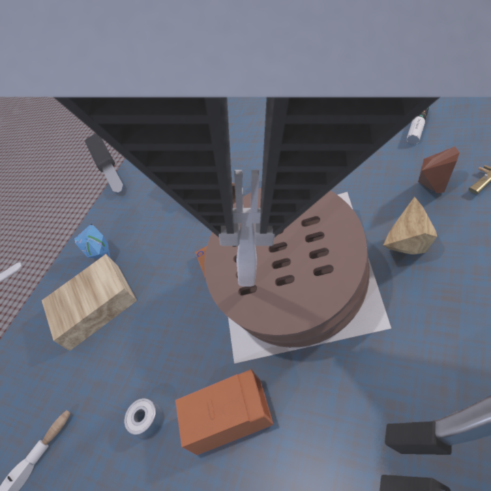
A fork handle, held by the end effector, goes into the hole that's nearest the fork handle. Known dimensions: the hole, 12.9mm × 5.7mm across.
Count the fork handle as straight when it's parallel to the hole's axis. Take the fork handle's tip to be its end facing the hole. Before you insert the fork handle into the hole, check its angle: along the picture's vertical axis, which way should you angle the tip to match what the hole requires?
Down
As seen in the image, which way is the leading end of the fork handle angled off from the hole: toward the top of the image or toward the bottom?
top
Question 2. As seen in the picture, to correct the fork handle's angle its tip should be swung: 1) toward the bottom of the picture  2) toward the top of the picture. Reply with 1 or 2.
1
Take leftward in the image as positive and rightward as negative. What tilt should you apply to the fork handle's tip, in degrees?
-18°
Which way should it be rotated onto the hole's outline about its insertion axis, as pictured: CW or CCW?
CCW
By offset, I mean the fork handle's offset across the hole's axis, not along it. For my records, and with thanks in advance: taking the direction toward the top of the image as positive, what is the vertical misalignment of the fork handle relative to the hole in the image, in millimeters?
+2.3 mm
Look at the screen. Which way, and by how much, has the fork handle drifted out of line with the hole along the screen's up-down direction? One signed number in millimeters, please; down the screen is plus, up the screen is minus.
-2.3 mm
